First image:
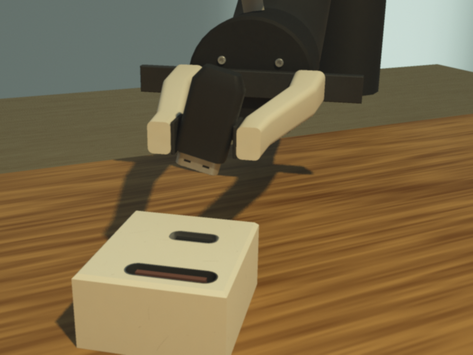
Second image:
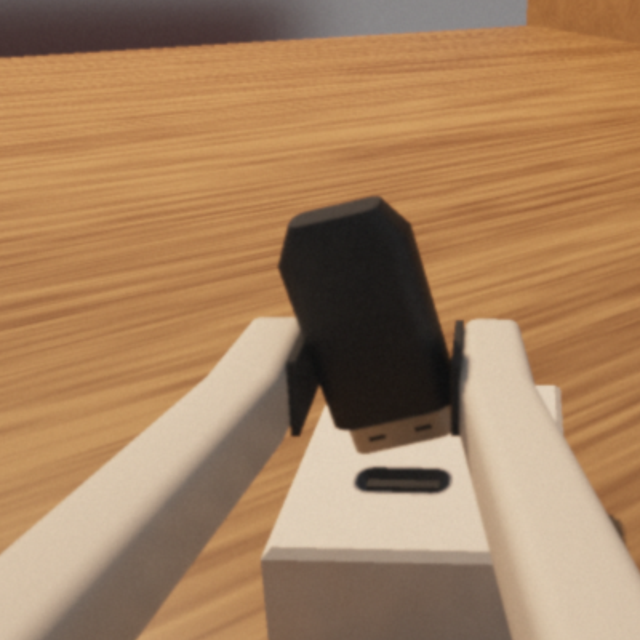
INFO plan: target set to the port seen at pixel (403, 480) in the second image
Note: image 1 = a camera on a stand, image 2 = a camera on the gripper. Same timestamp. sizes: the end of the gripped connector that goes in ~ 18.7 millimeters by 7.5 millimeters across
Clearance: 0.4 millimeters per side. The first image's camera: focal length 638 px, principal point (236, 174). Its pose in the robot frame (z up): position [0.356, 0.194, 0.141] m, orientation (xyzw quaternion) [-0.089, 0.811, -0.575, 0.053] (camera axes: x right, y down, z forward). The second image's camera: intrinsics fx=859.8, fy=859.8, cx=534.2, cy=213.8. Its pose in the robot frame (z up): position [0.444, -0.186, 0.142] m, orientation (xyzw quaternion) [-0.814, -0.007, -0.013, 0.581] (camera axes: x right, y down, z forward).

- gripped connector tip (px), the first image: (196, 167)
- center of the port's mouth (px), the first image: (193, 237)
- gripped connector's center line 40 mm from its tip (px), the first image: (220, 77)
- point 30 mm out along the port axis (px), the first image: (193, 167)
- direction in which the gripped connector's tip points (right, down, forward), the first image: [-0.26, 0.90, 0.36]
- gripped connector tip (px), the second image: (407, 434)
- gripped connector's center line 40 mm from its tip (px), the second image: (340, 230)
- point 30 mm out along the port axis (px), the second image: (400, 351)
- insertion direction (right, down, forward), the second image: [-0.03, 0.95, 0.32]
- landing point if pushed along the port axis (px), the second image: (409, 542)
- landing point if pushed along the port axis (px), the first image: (197, 218)
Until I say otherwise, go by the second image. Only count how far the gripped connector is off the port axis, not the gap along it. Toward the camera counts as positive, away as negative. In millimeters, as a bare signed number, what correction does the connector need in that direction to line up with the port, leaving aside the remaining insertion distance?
-19.2
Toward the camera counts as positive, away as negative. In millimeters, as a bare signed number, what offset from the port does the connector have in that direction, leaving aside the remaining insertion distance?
19.2
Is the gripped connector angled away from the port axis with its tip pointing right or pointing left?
right
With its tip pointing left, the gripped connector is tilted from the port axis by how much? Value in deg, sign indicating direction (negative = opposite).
-14
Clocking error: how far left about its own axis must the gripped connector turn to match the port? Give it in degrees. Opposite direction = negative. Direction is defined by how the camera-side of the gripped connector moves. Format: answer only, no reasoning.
2
